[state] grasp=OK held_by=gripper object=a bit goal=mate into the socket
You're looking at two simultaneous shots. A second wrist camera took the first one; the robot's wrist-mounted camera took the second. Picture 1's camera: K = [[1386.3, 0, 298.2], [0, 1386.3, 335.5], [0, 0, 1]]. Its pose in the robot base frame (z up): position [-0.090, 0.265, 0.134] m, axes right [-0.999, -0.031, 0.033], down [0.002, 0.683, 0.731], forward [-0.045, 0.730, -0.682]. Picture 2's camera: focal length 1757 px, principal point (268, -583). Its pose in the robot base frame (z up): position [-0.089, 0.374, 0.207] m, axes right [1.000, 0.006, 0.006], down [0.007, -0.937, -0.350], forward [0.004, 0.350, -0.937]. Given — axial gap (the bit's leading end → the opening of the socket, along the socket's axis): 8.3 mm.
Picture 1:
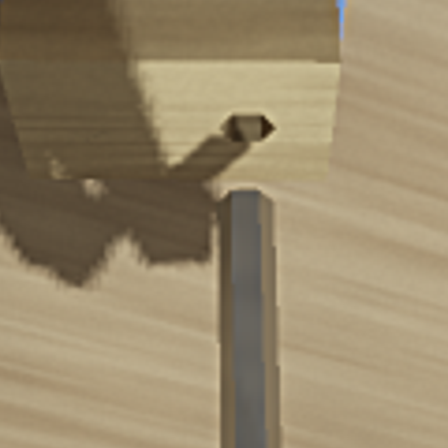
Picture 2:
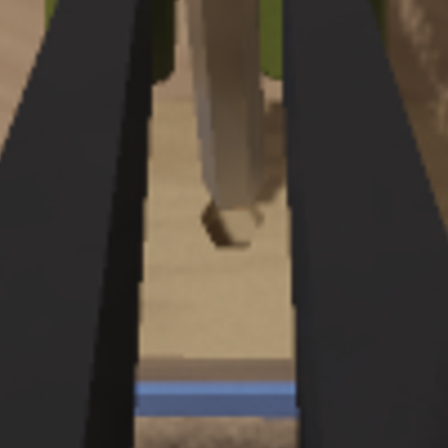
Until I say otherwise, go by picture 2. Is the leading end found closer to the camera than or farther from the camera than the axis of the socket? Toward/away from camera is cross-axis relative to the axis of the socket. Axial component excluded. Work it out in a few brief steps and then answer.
Picture 2: leading end at (234, 182), socket at (232, 218)
Picture 1: leading end at (245, 198), socket at (247, 127)
Let g be the gap along the axis, d the offset away from picture 2's camera, and s the offset to the right in picture 2
s ≈ 0.3 mm
In picture 2 it looks 3.1 mm out along the axis: 0.28 g + 0.96 d = 3.1
In picture 1 it looks 7.5 mm out along the axis: 0.85 g + 0.52 d + 0.02 s = 7.5
Solving: g = 8.3 mm, d = 0.8 mm
Answer: farther
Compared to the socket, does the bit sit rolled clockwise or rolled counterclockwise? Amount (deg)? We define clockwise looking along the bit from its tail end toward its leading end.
2° counterclockwise
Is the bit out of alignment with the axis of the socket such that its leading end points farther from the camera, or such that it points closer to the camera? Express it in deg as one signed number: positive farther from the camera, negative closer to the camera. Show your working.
Leading end at (234, 182)
30 mm back along its center line: (226, 52)
If it were straight, that would be at (231, 67)
The difference has a component of 15.7 px farther from the camera
At about 11.85 px/mm, that's 15.7 / 11.85 = 1.3 mm
Its tail end leans asin(1.3 / 30) = 2° that way, so its leading end points closer to the camera
Answer: -2
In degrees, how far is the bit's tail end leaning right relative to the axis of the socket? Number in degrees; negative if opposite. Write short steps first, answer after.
Leading end at (234, 182)
30 mm back along its center line: (226, 52)
If it were straight, that would be at (231, 67)
The difference has a component of 5.2 px left
At about 11.9 px/mm, that's 5.2 / 11.9 = 0.4 mm
Its tail end leans asin(0.4 / 30) = 1° that way, so its leading end points right
Answer: -1
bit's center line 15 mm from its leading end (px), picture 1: (248, 329)
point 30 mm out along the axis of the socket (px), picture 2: (229, 112)
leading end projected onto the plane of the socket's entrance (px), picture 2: (234, 209)
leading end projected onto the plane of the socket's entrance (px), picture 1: (245, 132)
